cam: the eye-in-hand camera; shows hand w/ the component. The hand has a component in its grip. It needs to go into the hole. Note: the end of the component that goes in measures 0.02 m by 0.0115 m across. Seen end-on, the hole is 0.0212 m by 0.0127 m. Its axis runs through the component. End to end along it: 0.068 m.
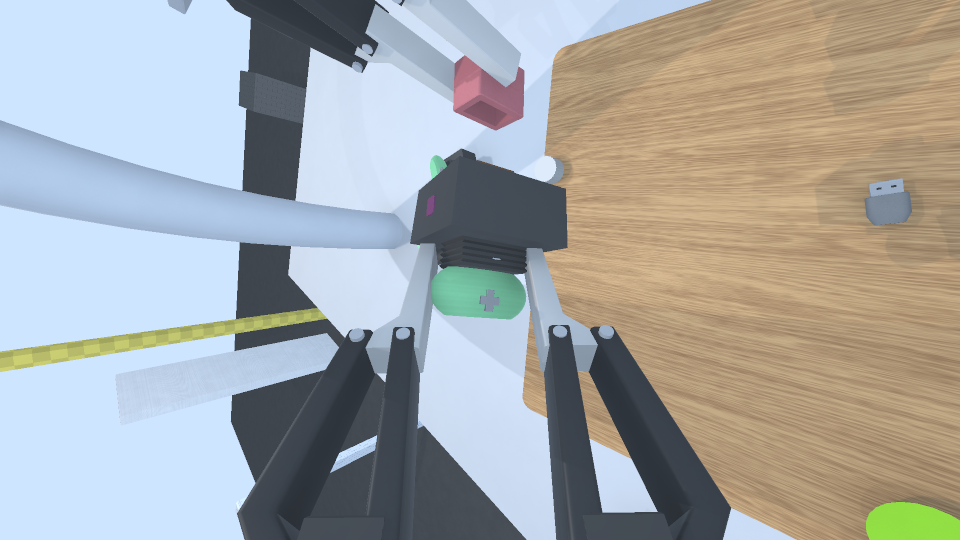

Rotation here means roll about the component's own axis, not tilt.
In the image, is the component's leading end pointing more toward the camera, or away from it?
Away
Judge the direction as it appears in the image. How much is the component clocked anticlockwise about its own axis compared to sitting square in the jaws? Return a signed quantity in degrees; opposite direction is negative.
-29
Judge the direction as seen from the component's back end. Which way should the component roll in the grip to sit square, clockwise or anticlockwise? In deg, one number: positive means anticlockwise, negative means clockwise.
+29
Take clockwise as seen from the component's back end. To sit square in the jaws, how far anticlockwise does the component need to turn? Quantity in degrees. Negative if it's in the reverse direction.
+29
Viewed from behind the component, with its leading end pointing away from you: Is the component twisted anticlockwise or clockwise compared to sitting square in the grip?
Clockwise
